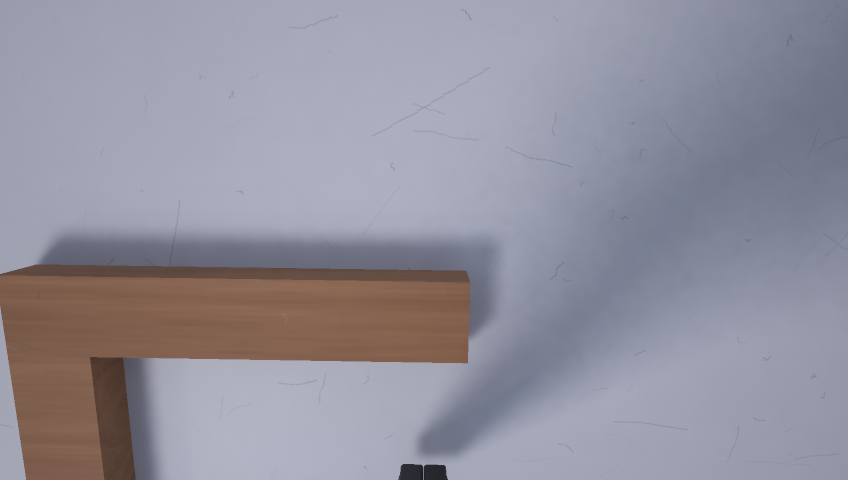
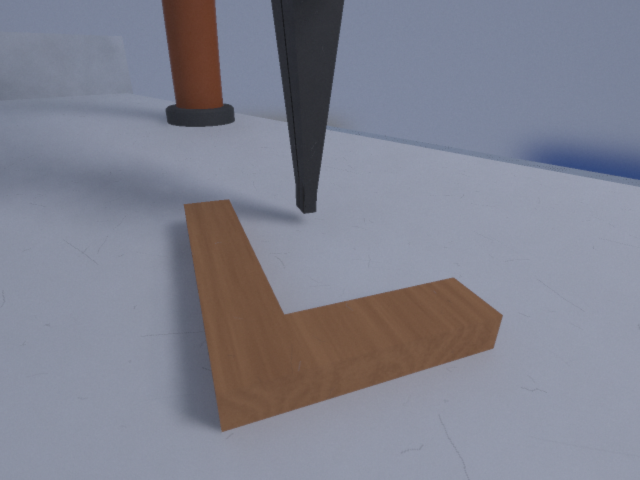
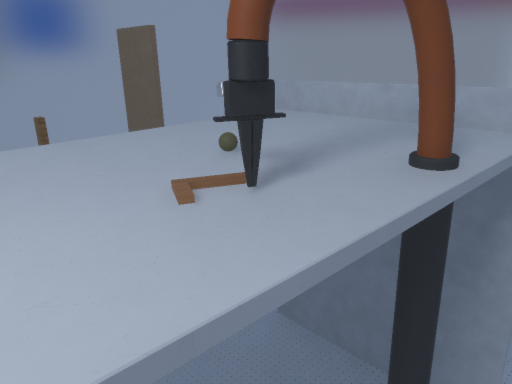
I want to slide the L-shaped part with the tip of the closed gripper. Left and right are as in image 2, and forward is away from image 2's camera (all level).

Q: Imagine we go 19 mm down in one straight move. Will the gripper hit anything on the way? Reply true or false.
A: true
